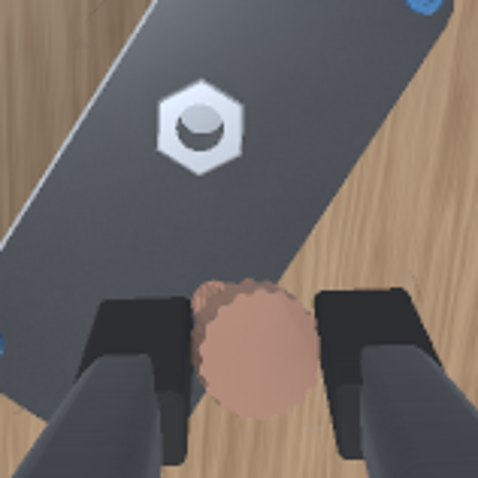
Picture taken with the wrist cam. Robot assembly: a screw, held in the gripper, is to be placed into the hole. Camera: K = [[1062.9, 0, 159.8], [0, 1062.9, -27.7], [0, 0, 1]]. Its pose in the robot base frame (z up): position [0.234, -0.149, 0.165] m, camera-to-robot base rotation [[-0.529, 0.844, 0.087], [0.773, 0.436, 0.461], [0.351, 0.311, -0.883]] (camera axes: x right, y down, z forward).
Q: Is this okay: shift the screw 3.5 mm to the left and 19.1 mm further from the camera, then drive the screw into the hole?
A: No. That move goes the wrong way. Swing the screw's rear end 14 degrees to the left and 7 degrees further from the camera, pivoting on its tip. Shift the screw 3.5 mm to the left and 19.1 mm nearer to the camera. Then push it straight in.
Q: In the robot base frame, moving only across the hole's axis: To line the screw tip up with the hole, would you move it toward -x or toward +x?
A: -x
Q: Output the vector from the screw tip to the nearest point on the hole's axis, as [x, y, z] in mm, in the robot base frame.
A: [-15.2, -10.7, -5.8]
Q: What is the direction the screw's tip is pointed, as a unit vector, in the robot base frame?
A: [0.22, 0.33, -0.92]
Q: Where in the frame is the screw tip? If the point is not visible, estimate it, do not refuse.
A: (213, 302)
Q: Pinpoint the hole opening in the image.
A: (200, 127)
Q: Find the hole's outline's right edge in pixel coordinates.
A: (223, 129)
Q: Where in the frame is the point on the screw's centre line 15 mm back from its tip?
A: (243, 335)
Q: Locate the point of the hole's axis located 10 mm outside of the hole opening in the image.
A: (198, 143)
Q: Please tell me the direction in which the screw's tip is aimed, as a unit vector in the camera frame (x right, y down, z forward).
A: [-0.19, 0.05, 0.98]
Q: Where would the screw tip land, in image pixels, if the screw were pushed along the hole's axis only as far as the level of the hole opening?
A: (215, 256)
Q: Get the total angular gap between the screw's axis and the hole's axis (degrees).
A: 16
